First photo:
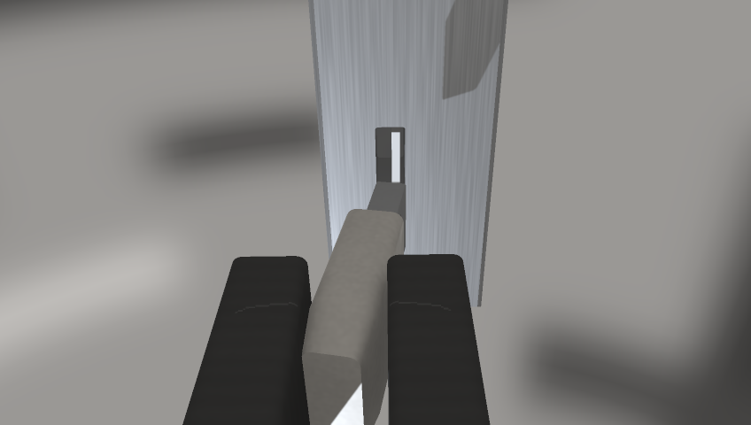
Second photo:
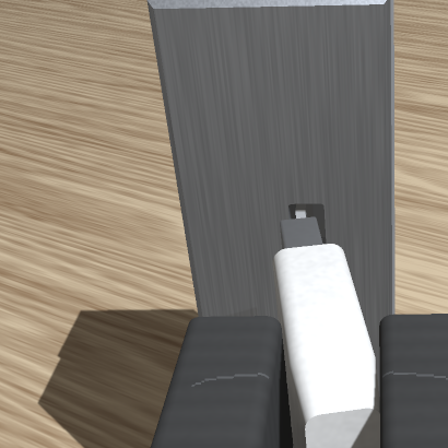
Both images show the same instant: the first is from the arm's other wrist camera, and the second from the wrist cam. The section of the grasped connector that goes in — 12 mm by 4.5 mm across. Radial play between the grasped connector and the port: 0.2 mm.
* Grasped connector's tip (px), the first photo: (391, 214)
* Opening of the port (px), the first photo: (390, 160)
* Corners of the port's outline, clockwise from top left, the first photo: (374, 127), (405, 126), (405, 192), (376, 192)
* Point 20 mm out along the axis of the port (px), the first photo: (391, 232)
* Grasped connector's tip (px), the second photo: (300, 259)
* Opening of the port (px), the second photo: (308, 243)
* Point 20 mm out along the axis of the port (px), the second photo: (297, 331)
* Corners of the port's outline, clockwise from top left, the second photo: (288, 204), (323, 203), (328, 280), (294, 280)
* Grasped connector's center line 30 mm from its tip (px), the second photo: (334, 423)
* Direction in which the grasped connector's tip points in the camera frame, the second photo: [-0.17, -0.52, 0.84]
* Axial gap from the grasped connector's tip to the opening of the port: 10.1 mm
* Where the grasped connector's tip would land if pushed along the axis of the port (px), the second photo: (306, 219)
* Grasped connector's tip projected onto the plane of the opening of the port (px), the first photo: (391, 180)
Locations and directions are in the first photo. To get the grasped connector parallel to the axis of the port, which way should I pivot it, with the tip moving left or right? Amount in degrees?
Left, 11°
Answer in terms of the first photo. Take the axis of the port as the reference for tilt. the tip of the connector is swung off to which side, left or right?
right
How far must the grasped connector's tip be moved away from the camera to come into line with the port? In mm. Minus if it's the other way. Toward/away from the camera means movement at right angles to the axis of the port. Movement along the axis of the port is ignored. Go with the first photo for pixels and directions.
-3.8
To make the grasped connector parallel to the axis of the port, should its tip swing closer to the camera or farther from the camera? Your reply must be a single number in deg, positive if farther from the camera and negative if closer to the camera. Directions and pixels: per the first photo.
0
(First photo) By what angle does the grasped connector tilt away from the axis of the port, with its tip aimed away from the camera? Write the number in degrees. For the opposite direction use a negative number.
0
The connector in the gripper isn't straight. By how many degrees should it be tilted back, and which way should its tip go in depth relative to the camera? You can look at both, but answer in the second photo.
2°, tip toward the camera
